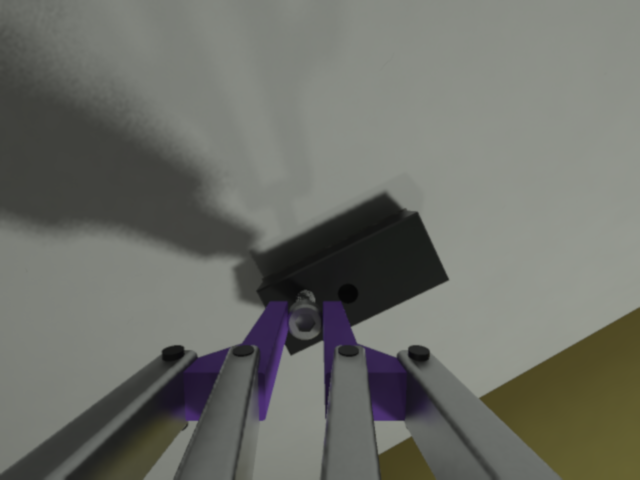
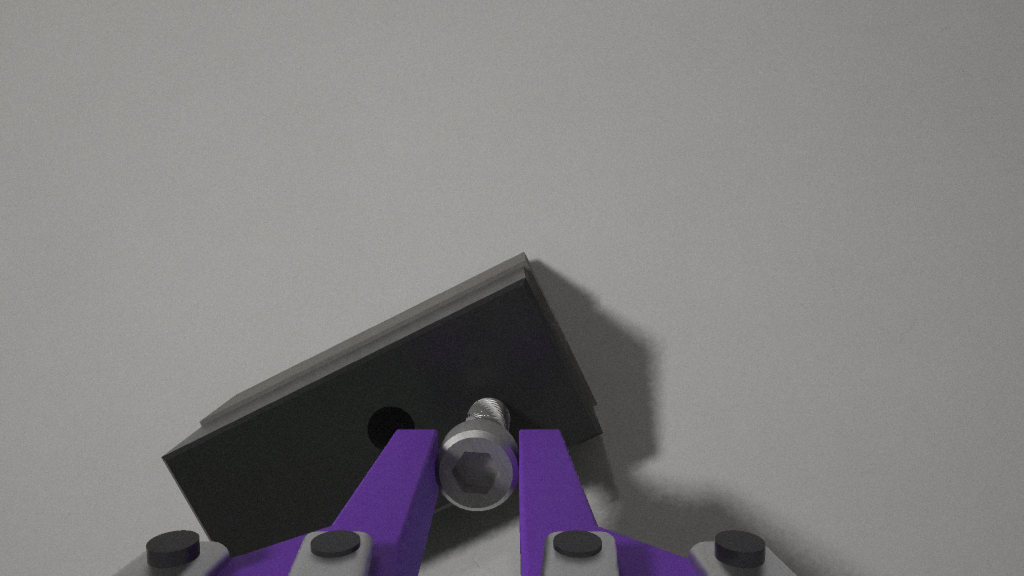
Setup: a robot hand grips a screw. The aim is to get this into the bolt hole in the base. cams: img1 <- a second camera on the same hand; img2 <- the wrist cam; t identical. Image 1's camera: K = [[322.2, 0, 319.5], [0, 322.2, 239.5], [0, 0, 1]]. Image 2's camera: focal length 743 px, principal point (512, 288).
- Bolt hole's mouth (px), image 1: (348, 293)
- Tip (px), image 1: (305, 299)
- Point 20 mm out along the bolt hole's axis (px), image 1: (352, 309)
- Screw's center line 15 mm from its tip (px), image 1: (305, 311)
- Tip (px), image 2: (489, 417)
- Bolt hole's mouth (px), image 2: (391, 429)
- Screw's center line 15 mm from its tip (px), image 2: (482, 445)
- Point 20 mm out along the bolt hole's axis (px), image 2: (370, 470)
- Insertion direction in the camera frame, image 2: [0.00, -0.13, 0.99]
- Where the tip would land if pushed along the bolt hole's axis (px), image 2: (489, 417)
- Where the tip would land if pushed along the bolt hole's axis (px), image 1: (305, 299)

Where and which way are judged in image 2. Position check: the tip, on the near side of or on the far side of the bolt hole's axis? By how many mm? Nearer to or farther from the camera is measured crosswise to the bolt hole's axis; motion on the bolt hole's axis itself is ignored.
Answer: 7.5 mm to the near side

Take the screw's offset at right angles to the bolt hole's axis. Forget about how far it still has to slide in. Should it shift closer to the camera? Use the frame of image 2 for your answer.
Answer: No

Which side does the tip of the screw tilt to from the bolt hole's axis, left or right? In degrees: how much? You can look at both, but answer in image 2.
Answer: 2 degrees right

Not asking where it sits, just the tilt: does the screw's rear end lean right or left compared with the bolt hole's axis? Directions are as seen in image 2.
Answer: Left

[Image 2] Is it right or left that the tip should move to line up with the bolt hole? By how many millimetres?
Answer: 16.4 mm left

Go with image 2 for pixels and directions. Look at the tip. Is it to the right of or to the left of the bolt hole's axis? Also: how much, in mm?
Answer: 16.4 mm right
